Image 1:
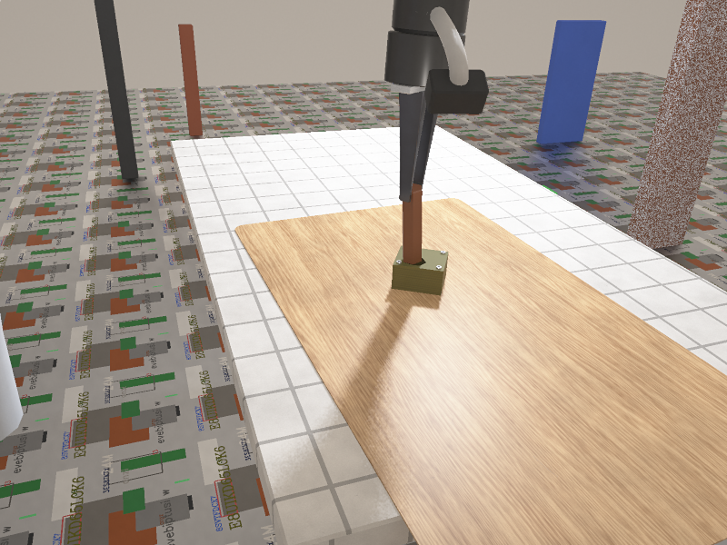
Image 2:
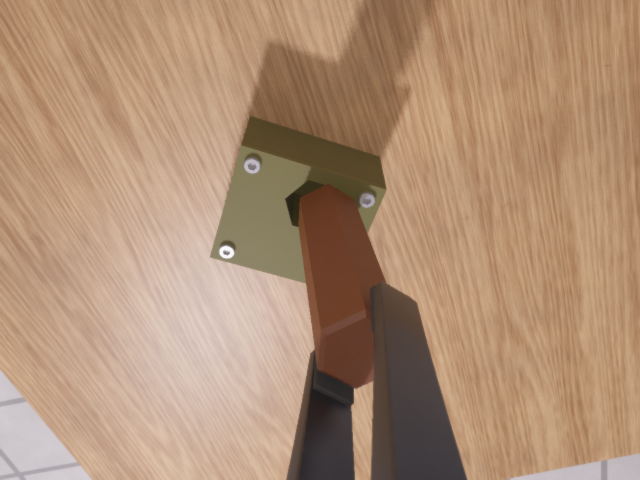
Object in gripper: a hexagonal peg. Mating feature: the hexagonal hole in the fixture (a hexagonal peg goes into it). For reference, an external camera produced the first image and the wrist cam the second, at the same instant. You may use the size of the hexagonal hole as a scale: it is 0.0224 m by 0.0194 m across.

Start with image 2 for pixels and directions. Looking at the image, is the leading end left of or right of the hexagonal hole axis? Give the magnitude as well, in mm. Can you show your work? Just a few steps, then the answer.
Leading end at (325, 211), hexagonal hole at (314, 207)
Gap along the axis ≈ 1.4 mm
Pushed straight in, it lands at (325, 209)
Its miss has a component of 10.9 px right
Scale that way ≈ 2.79 px/mm
Offset = 10.9 / 2.79 = 3.9 mm
Final answer: right, 3.9 mm
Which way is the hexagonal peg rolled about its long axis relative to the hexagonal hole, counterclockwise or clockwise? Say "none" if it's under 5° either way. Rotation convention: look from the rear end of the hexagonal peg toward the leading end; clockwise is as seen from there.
clockwise
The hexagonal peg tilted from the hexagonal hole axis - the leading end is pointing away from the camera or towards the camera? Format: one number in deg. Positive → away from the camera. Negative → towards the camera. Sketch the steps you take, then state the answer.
If it were straight, the hexagonal peg would be seen about 29° from end-on
It's seen about 23° from end-on
Its rear end leans 29 - 23 = 6° towards the camera, so its leading end points away from the camera
Final answer: 6
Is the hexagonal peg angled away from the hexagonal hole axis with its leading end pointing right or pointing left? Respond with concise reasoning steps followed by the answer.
Leading end at (325, 211)
50 mm back along its center line: (343, 280)
If it were straight, that would be at (326, 297)
The difference has a component of 15.9 px right
At about 3.55 px/mm, that's 15.9 / 3.55 = 4.5 mm
Its rear end leans asin(4.5 / 50) = 5° that way, so its leading end points left
Final answer: left
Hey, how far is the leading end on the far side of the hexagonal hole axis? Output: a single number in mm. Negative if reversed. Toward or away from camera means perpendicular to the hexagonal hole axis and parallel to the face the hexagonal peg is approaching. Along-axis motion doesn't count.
0.9
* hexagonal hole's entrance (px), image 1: (415, 261)
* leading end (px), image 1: (412, 259)
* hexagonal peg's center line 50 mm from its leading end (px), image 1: (412, 218)
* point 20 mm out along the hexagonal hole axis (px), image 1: (417, 243)
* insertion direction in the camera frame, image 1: [-0.03, 0.88, 0.47]
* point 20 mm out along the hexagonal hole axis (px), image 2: (314, 236)
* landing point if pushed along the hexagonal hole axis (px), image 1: (412, 260)
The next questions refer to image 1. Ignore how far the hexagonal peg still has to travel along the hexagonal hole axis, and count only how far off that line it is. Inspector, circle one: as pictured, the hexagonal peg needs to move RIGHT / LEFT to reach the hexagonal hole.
Right
